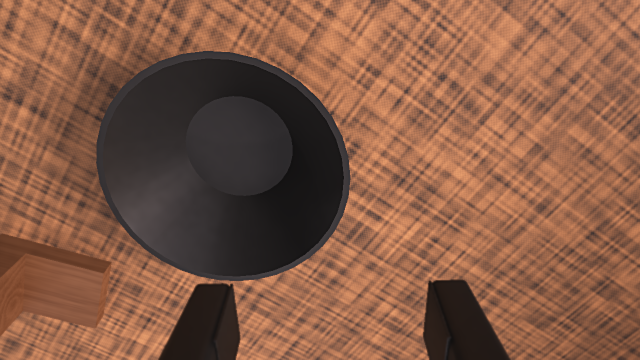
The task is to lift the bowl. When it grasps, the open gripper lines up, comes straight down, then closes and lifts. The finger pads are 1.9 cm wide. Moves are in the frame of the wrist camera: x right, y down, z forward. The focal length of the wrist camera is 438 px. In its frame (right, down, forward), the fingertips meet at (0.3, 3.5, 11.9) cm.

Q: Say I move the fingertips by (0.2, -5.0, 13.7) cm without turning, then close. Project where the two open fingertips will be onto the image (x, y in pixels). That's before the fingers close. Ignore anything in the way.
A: (284, 155) and (371, 153)

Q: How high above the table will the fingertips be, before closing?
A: 2.4 cm

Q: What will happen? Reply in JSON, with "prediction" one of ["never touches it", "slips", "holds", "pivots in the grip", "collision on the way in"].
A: {"prediction": "pivots in the grip"}

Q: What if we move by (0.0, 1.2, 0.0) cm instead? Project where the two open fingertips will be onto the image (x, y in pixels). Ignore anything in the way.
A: (238, 356) and (426, 354)

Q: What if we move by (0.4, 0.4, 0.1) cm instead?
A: (252, 324) and (439, 321)

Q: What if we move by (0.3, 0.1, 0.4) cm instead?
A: (252, 311) and (434, 308)

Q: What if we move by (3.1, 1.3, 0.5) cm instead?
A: (348, 352) and (530, 349)
